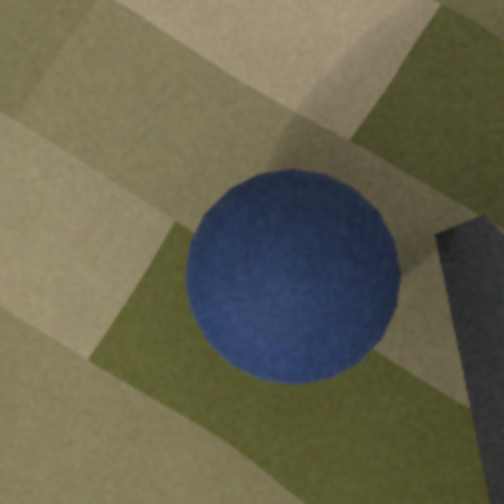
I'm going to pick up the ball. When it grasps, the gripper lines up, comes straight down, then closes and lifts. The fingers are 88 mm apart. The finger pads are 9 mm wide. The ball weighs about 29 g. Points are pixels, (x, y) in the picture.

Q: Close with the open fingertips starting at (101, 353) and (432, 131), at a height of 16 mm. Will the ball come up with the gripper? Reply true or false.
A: true
